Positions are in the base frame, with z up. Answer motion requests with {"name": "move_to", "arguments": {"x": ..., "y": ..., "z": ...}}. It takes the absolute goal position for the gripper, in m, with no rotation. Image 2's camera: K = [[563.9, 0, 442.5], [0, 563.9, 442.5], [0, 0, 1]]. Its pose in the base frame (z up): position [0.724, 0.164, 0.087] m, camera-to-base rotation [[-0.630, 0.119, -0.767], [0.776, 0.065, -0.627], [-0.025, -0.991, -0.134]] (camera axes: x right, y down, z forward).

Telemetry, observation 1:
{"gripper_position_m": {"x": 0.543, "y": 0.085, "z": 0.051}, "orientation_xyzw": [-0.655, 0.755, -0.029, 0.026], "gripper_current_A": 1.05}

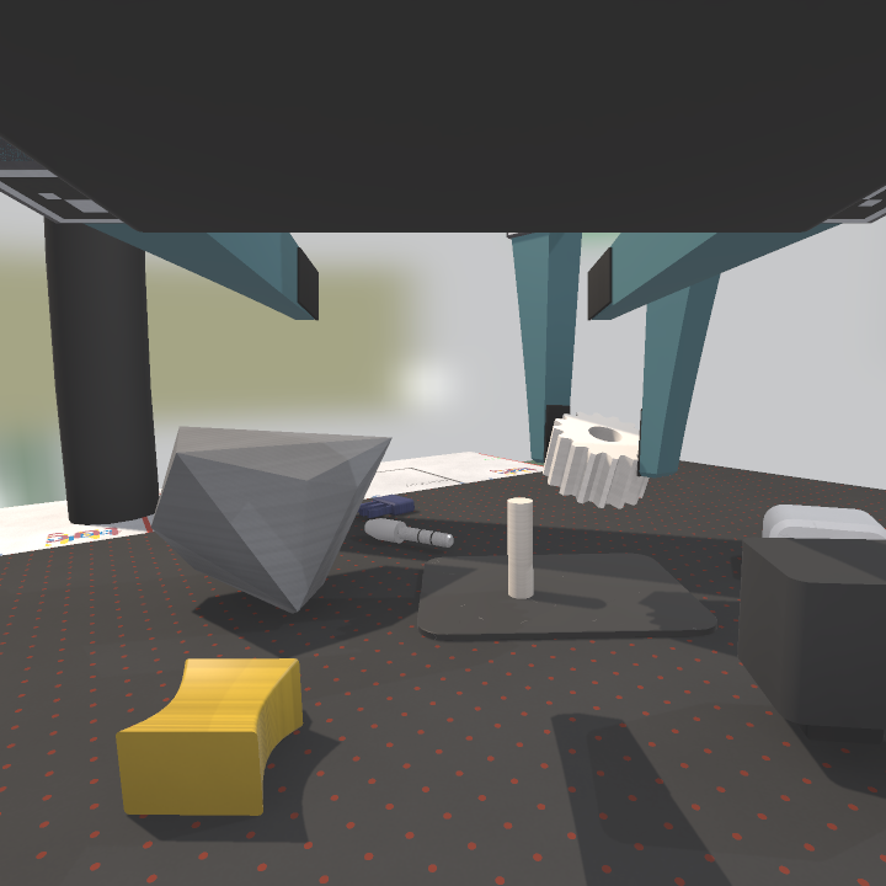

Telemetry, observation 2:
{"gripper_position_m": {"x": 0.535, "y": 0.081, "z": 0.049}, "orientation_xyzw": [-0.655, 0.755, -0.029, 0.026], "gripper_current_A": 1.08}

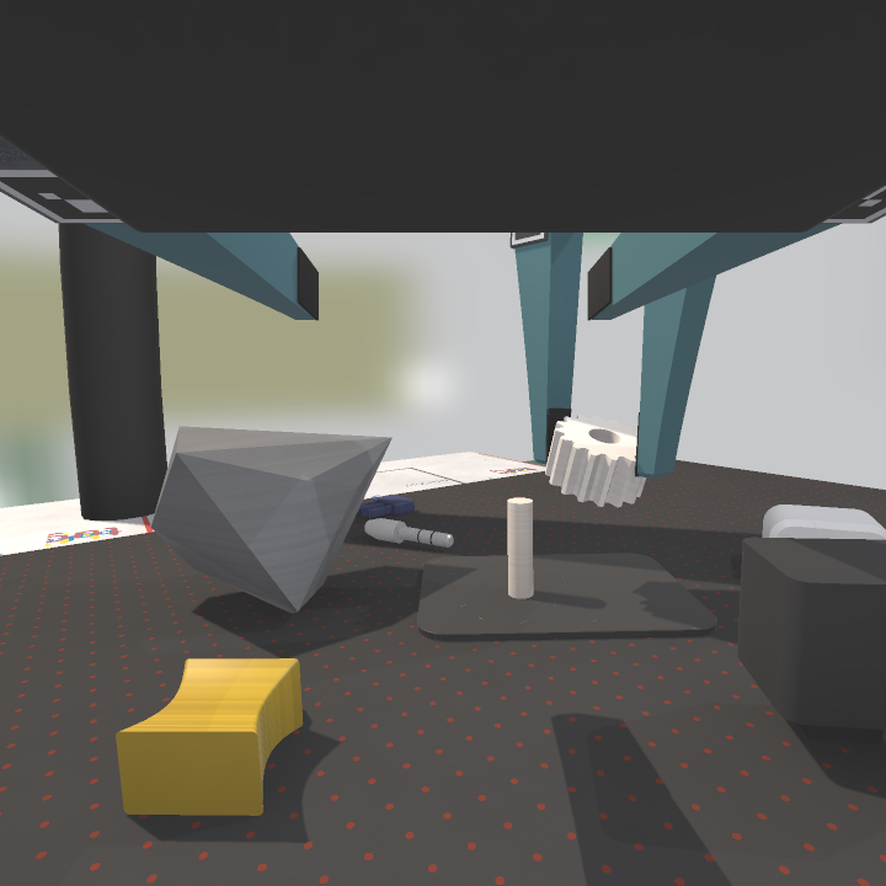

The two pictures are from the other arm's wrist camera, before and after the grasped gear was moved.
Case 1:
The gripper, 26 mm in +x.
{"name": "move_to", "arguments": {"x": 0.561, "y": 0.081, "z": 0.049}}
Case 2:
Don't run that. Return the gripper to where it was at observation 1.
{"name": "move_to", "arguments": {"x": 0.543, "y": 0.085, "z": 0.051}}
